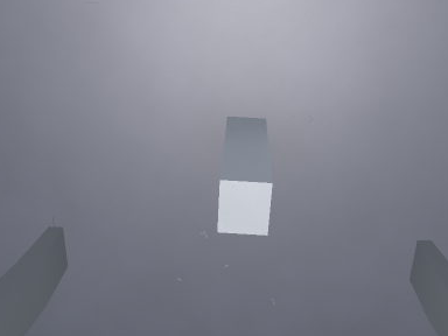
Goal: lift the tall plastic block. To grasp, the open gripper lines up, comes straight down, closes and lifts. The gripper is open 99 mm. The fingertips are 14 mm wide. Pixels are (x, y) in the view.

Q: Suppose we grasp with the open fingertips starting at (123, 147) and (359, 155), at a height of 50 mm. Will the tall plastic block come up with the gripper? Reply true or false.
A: true
